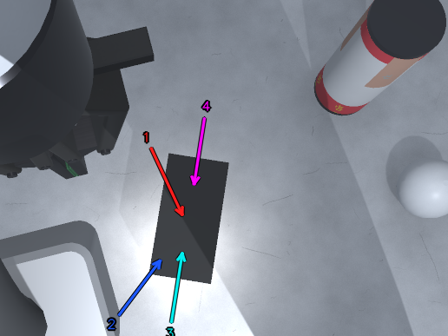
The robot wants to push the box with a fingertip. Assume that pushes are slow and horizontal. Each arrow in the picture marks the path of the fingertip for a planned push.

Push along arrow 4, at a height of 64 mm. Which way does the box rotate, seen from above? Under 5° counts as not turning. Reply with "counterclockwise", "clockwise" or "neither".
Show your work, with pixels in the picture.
The push goes from (204, 118) to (194, 183).
In the picture, it goes mostly down.
The center of mass is at (187, 222).
The push's line passes through the center of mass.
Pushing down, through the center of mass, slides it with almost no turn.
Answer: neither
